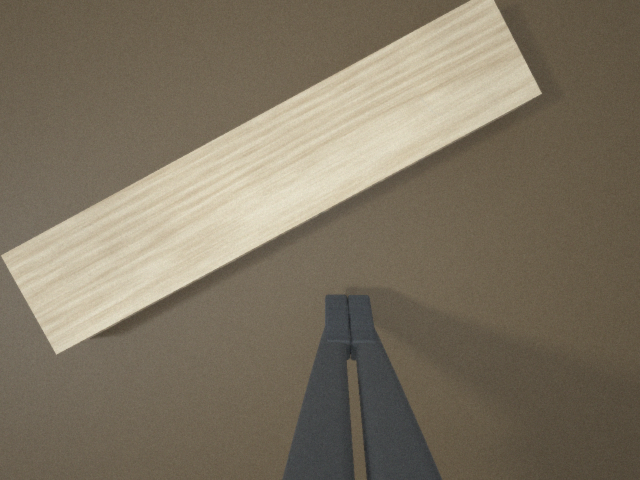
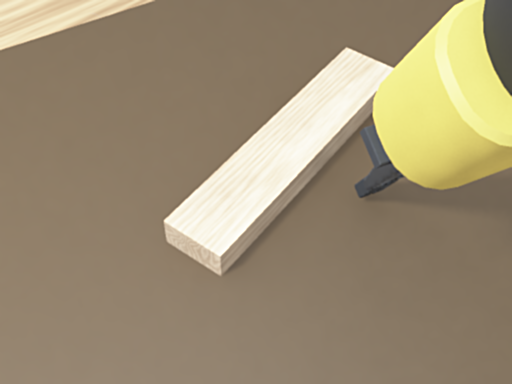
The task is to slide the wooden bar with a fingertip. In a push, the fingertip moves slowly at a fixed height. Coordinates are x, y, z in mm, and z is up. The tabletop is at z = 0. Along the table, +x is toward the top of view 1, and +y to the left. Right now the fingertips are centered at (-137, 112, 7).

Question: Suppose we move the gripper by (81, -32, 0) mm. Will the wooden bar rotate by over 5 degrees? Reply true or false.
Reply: true

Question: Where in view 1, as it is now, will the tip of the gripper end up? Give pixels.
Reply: (436, 76)

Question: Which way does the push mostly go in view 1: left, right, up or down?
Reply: up
